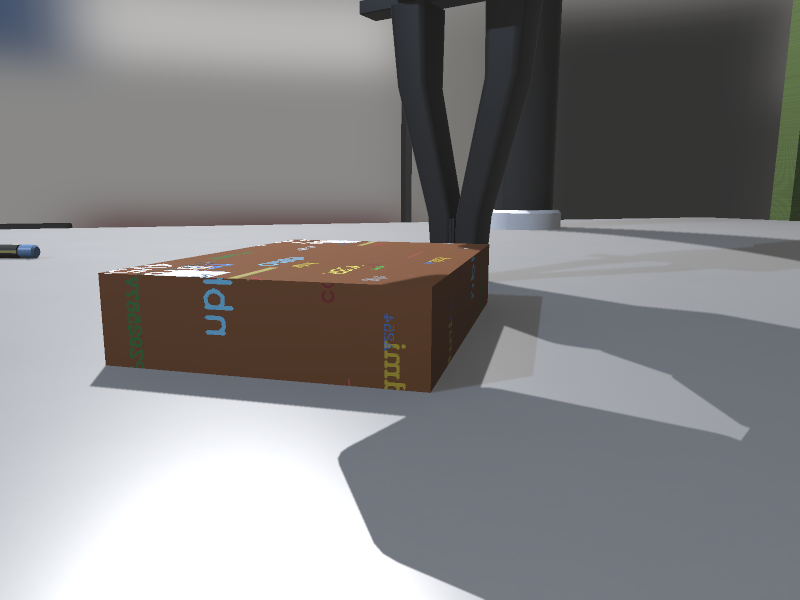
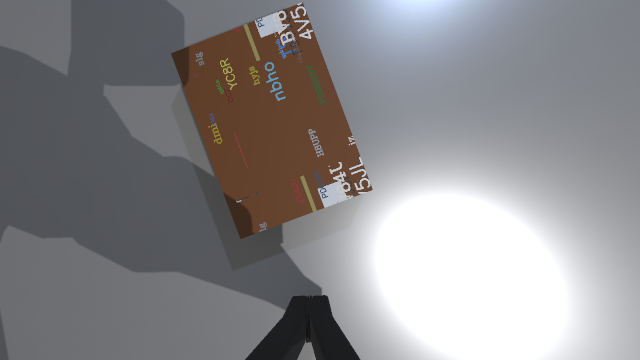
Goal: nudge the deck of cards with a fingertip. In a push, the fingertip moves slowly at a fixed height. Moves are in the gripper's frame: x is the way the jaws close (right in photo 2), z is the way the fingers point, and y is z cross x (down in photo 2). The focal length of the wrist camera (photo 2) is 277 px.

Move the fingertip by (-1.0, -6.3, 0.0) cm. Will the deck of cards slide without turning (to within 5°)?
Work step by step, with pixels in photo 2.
The push goes from (310, 308) to (288, 192).
In photo 2, it goes mostly up.
The center of mass is at (275, 125).
The push's line passes through the center of mass.
Pushing up, through the center of mass, slides it with almost no turn.
Answer: Yes.

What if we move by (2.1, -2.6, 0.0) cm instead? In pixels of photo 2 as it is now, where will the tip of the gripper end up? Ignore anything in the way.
(348, 259)
